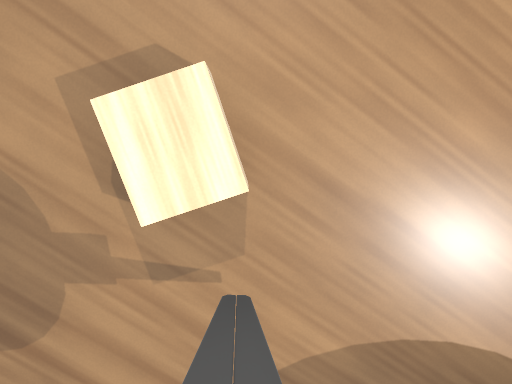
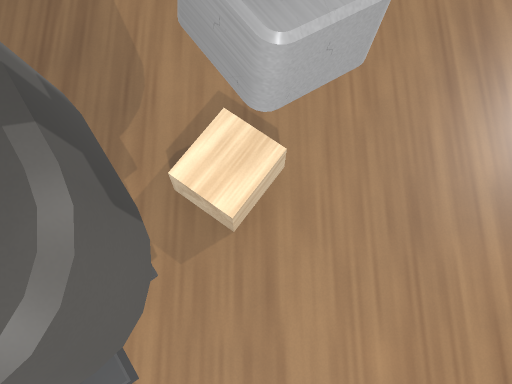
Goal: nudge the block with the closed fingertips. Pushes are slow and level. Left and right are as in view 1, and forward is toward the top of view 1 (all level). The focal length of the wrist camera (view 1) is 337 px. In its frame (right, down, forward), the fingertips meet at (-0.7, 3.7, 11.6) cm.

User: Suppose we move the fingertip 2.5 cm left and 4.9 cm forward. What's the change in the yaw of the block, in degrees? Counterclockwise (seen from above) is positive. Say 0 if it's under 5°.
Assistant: -27
